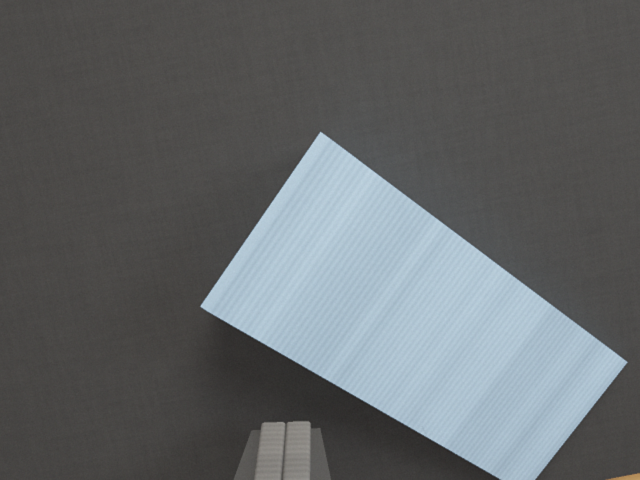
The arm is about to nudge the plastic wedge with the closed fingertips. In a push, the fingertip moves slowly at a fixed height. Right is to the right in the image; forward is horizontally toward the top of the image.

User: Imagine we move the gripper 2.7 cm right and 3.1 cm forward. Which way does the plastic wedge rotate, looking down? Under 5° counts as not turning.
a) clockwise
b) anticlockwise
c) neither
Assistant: b
